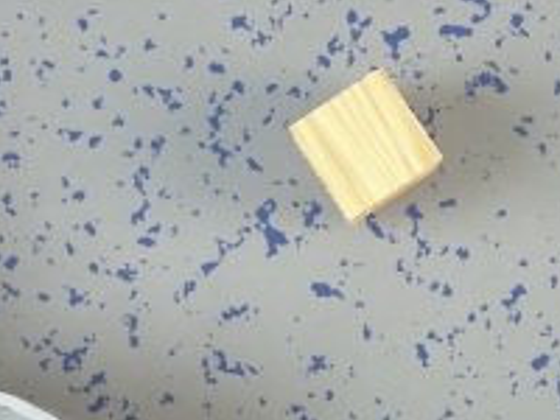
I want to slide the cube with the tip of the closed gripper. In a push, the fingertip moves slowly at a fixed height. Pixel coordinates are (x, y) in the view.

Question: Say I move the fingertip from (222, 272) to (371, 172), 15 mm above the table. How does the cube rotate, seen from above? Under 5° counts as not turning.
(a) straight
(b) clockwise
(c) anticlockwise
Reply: c
